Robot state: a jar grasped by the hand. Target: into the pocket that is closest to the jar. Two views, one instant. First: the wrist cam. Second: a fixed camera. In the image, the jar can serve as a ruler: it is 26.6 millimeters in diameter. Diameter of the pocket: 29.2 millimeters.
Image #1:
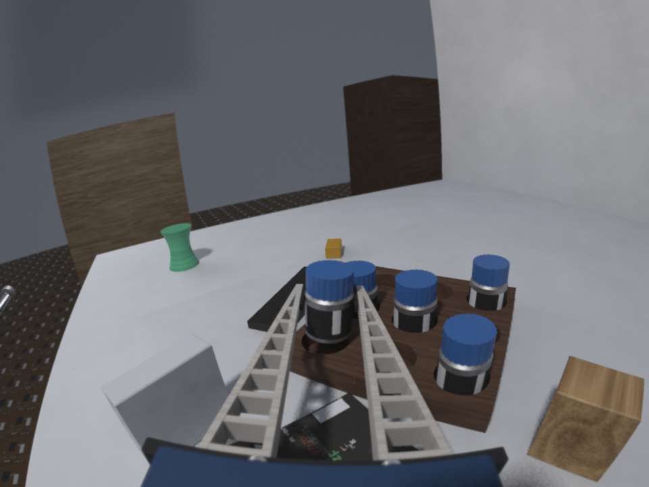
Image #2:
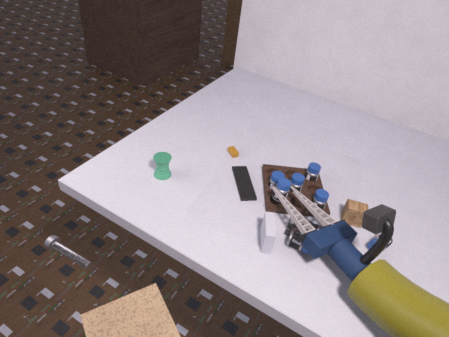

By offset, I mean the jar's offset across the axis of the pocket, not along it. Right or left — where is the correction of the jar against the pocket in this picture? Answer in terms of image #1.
Left

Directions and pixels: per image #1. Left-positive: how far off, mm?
-2 mm

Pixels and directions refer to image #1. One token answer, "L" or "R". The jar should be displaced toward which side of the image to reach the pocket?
L

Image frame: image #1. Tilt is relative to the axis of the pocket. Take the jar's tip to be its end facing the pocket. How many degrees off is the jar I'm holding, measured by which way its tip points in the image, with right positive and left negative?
-6°
